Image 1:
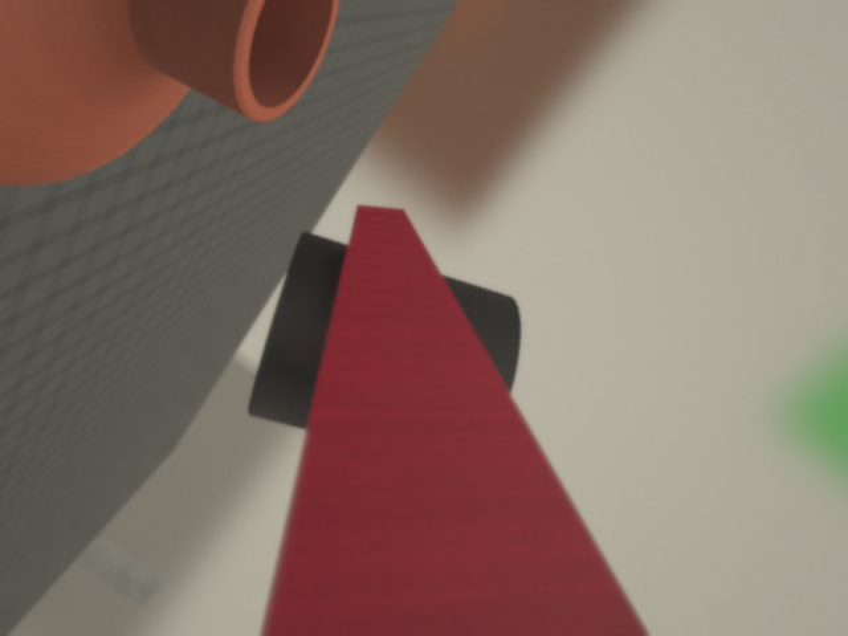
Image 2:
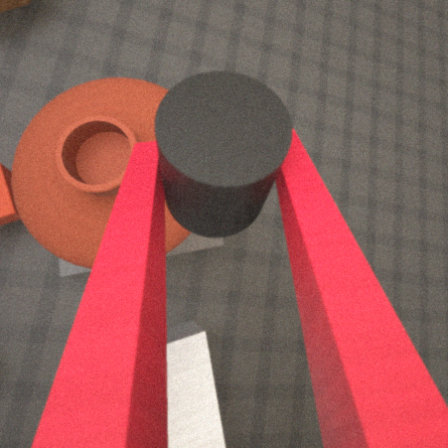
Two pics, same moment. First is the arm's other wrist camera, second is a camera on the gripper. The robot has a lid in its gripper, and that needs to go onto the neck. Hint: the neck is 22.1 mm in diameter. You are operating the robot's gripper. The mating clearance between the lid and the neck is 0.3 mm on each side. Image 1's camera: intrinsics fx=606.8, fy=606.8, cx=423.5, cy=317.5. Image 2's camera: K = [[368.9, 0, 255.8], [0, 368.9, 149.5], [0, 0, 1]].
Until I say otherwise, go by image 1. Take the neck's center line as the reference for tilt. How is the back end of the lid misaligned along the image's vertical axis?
Tilted up
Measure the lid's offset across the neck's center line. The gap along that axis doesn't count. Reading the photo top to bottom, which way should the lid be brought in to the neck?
Toward the top
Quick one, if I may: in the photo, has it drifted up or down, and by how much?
Down, 32.7 mm
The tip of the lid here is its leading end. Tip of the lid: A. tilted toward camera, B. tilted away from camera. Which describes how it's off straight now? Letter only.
A
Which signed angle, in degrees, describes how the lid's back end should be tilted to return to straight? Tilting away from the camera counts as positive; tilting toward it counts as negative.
-15°
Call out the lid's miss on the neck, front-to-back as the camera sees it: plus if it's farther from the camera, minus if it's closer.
+9.3 mm
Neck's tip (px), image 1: (294, 33)
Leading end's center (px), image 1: (276, 321)
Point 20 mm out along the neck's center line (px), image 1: (445, 111)
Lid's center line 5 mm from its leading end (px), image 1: (312, 332)
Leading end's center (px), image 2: (215, 189)
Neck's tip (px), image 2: (97, 152)
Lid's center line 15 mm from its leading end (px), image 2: (219, 161)
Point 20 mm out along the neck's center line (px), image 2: (74, 134)
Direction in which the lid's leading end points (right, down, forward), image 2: [-0.15, 0.50, 0.85]
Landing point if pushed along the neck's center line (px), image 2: (213, 192)
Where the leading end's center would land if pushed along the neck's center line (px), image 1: (206, 283)
